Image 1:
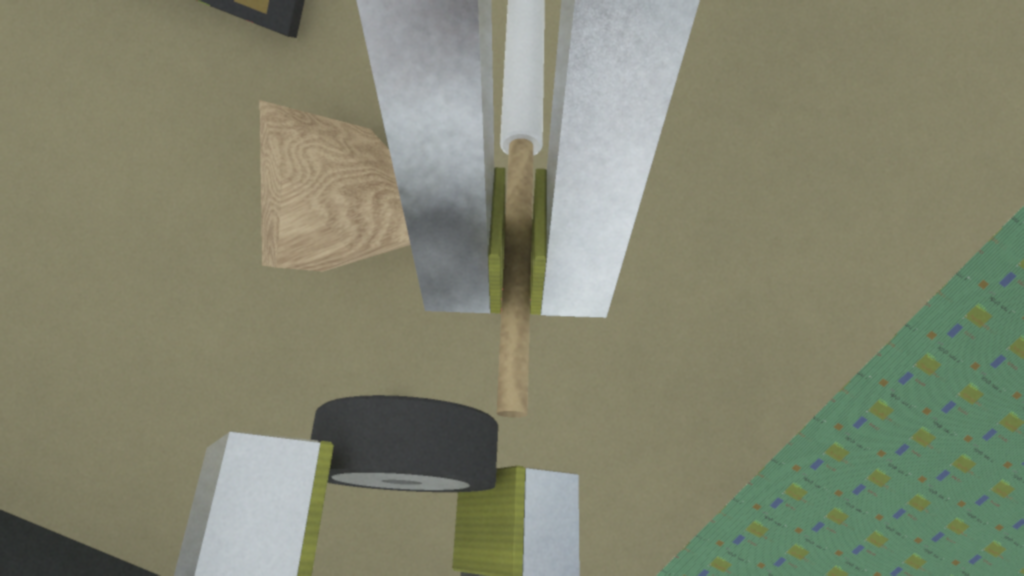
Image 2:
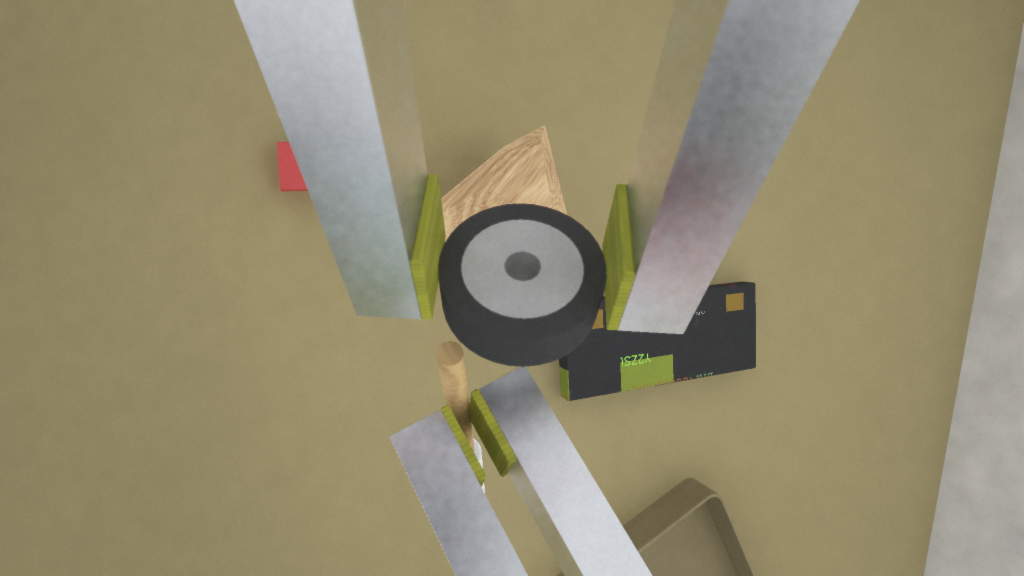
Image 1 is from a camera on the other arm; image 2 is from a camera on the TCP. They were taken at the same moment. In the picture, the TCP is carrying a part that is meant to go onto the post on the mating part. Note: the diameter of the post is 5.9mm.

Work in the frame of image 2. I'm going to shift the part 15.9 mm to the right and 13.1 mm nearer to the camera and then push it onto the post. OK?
No. That move goes the wrong way. Move the part 15.9 mm to the left and 13.1 mm nearer to the camera. Then push it straight on.
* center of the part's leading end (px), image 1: (409, 417)
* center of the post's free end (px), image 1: (512, 414)
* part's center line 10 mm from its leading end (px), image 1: (403, 470)
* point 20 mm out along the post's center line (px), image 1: (508, 529)
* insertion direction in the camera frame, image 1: [0.03, -0.91, 0.42]
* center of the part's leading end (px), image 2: (520, 297)
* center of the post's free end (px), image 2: (449, 353)
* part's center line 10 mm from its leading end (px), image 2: (522, 272)
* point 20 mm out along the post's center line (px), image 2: (441, 301)
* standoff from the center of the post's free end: 0.4 mm
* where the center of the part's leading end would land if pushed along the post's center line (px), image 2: (520, 298)
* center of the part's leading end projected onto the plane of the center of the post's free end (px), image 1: (409, 415)
